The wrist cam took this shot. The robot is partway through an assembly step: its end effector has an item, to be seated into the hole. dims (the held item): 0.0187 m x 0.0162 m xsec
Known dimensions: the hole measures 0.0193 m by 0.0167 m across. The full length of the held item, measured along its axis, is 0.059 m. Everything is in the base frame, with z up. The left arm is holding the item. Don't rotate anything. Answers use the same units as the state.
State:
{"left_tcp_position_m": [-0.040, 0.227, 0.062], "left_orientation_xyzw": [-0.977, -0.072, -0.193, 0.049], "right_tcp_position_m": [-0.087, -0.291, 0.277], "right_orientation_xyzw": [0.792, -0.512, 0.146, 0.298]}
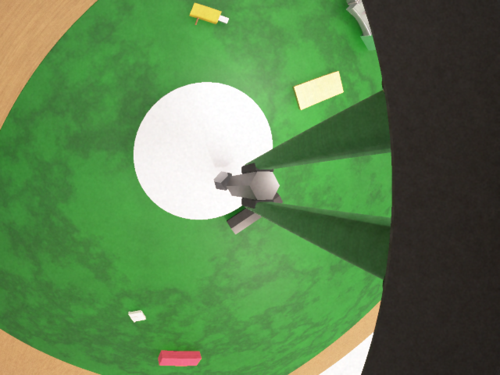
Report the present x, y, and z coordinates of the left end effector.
[-0.040, 0.227, 0.062]
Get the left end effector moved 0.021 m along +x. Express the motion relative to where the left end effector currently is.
[0.021, 0.000, 0.000]
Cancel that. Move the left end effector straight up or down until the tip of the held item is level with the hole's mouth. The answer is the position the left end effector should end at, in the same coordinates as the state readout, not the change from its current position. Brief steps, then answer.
Now at [-0.040, 0.227, 0.062]
Move by [0.000, 0.000, -0.015]
x: -0.040 + 0.000 = -0.040
y: 0.227 + 0.000 = 0.227
z: 0.062 - 0.015 = 0.047
Answer: [-0.040, 0.227, 0.047]
